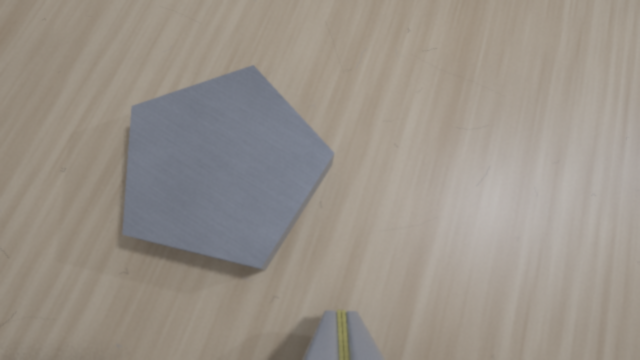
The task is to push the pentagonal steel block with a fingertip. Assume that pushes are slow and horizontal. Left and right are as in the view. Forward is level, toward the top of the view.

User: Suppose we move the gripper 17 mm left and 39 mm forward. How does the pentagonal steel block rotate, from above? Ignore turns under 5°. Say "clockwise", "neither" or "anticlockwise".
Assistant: anticlockwise
